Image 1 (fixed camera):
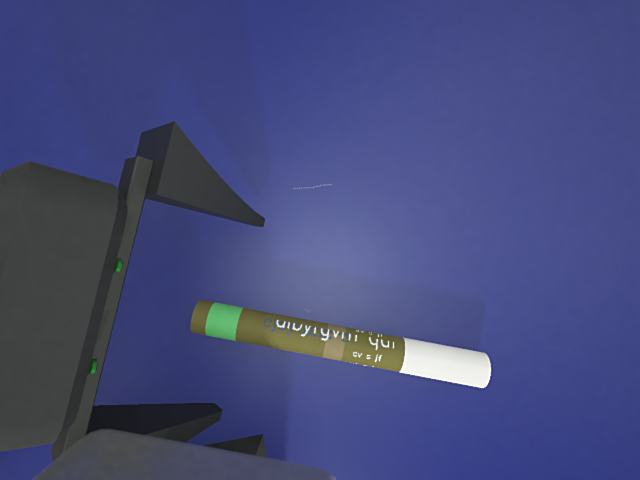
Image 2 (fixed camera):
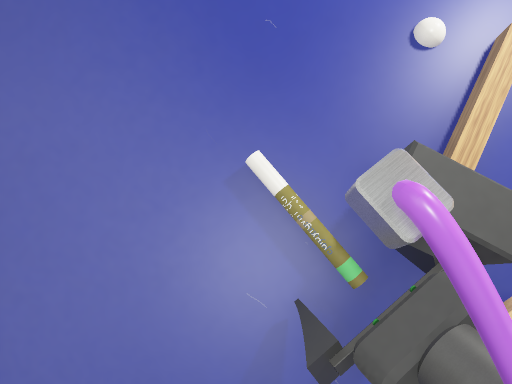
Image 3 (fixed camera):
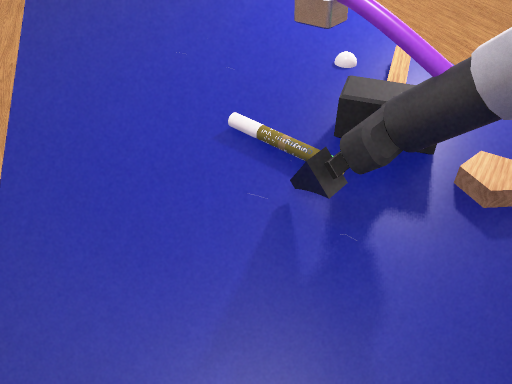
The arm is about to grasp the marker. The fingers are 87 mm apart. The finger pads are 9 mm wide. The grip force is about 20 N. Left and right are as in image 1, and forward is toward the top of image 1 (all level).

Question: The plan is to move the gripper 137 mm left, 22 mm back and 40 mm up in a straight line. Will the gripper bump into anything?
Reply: No.
